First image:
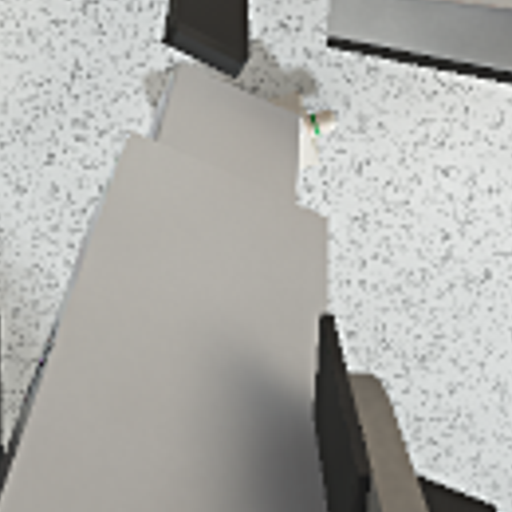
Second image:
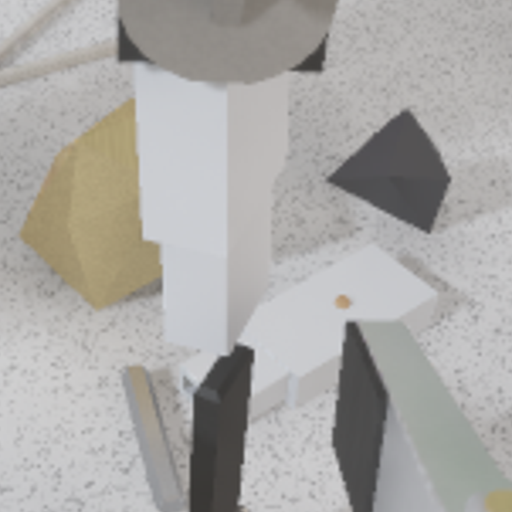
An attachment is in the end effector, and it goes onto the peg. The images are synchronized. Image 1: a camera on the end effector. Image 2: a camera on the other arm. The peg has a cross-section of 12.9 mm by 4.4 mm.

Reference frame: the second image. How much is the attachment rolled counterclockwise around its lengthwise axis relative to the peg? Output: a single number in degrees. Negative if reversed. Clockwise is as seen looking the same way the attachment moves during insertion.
4.4
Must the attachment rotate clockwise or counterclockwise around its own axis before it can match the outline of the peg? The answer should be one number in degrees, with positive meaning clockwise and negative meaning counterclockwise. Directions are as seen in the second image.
4.4
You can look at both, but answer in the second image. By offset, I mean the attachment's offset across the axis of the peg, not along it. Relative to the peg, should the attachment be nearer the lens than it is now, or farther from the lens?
Farther
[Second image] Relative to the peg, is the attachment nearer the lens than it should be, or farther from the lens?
Nearer
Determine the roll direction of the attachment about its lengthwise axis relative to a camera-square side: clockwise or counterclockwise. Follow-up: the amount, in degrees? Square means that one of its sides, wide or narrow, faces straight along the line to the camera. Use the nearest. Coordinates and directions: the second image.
20.6° clockwise
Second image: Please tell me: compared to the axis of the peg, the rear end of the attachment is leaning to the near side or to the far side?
Far side
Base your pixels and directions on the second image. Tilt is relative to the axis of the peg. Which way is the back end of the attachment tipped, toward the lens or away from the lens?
Away from the lens
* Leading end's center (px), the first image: (226, 115)
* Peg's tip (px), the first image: (205, 53)
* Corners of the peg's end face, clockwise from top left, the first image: (177, 31), (240, 62), (233, 74), (170, 43)
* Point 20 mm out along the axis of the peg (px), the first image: (200, 125)
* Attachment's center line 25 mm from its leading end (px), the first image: (202, 246)
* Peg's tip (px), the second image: (225, 365)
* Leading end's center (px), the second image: (218, 312)
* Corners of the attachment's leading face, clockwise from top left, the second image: (210, 269), (271, 283), (228, 358), (163, 342)
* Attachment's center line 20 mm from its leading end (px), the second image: (218, 192)
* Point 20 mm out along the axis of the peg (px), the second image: (232, 267)
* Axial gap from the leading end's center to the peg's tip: 14 mm
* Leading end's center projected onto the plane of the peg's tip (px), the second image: (214, 381)
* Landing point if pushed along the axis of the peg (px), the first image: (227, 64)
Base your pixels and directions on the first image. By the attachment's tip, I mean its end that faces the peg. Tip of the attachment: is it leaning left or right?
Right.
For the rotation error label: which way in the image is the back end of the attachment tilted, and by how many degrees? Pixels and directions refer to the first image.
Left, 5.2°
